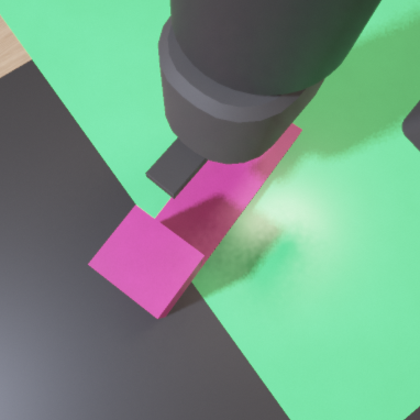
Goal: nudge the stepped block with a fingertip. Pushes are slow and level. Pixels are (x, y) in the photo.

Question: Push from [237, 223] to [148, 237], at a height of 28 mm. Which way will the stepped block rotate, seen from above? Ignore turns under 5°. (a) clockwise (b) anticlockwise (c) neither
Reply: c
